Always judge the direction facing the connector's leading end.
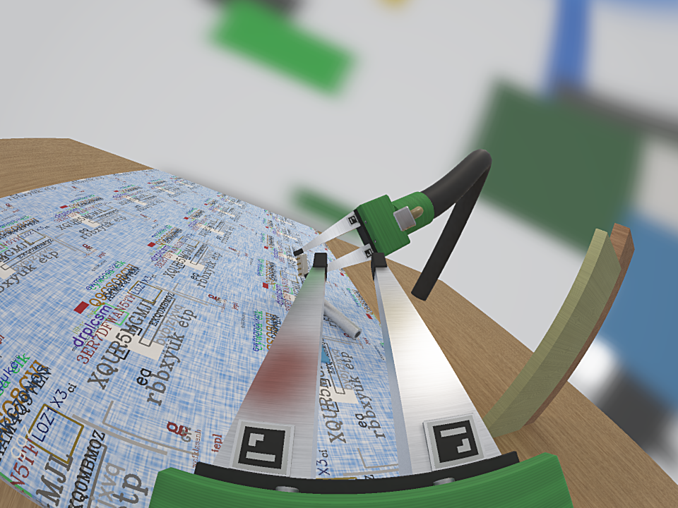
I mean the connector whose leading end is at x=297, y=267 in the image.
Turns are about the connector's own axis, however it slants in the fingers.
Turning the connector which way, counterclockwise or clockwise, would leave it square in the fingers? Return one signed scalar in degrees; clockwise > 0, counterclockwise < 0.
-20
